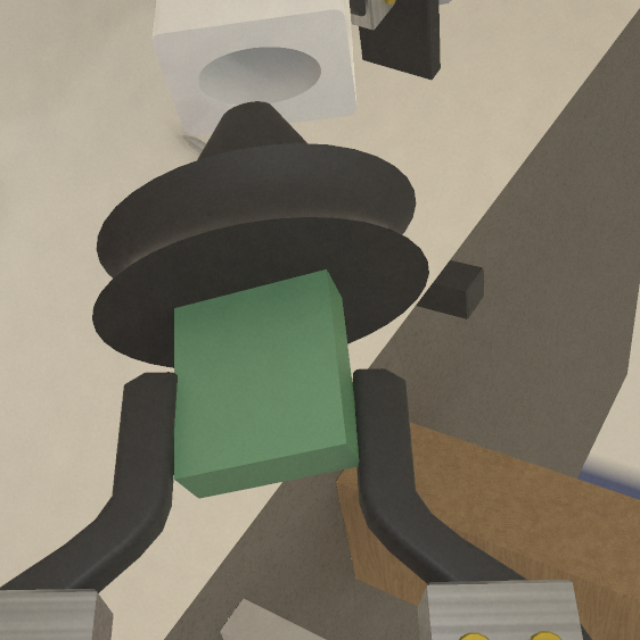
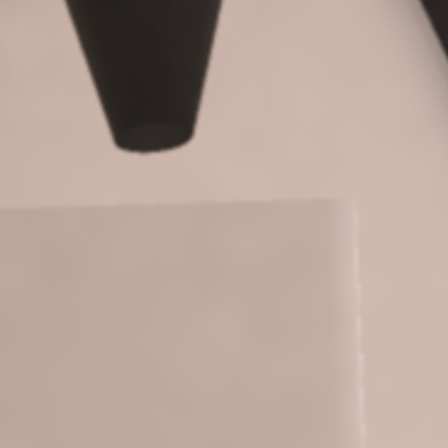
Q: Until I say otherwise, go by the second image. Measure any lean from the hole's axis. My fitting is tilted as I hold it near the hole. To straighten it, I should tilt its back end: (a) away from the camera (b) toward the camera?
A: a

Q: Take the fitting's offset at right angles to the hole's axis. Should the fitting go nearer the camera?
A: Yes

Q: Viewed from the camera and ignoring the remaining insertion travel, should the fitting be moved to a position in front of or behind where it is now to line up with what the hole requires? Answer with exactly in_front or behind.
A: in_front
